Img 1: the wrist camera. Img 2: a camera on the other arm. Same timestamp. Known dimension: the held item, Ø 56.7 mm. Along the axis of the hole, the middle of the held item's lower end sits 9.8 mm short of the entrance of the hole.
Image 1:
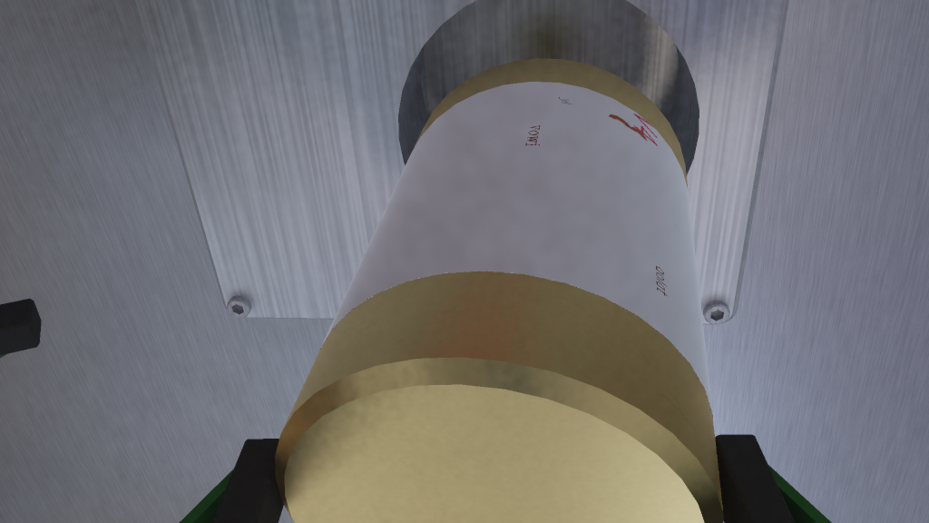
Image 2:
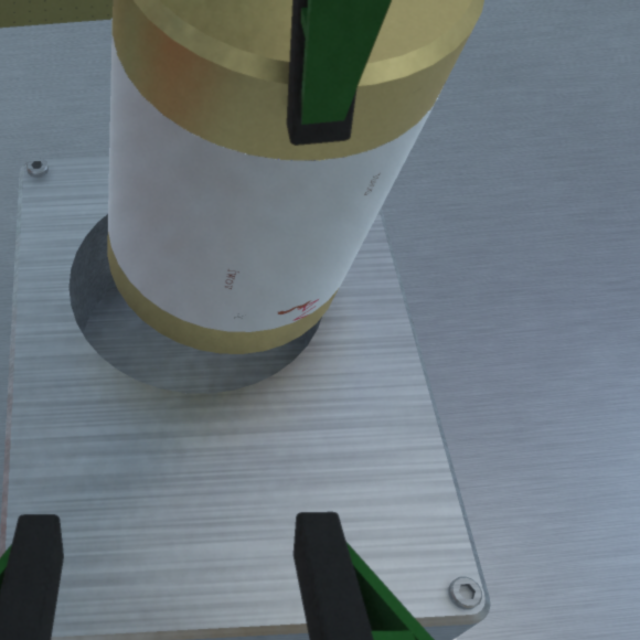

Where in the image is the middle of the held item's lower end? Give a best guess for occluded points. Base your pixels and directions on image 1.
(546, 182)

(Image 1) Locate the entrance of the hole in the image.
(545, 136)

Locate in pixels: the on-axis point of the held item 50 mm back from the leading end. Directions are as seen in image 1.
(518, 345)

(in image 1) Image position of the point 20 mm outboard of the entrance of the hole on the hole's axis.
(543, 178)

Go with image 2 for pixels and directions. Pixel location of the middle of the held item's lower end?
(223, 254)

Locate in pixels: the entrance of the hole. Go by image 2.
(196, 280)

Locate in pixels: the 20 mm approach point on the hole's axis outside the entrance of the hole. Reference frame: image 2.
(199, 229)

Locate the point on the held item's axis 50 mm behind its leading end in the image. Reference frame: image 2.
(261, 104)

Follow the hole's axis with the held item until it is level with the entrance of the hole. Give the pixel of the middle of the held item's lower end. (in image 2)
(221, 278)

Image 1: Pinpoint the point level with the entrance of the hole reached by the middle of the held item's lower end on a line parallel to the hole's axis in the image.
(547, 162)

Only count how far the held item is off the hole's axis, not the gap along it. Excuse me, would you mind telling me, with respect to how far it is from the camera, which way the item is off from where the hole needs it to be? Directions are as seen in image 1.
Too far from the camera

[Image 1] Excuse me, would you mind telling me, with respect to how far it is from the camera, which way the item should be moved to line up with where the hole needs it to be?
Nearer the camera

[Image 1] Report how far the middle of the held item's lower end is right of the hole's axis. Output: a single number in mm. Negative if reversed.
+0.5

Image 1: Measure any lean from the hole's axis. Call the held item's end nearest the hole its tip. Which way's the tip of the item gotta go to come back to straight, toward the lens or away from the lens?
Away

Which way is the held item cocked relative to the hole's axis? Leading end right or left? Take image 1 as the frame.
Right

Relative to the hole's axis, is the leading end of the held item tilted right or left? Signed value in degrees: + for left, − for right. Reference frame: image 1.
-4
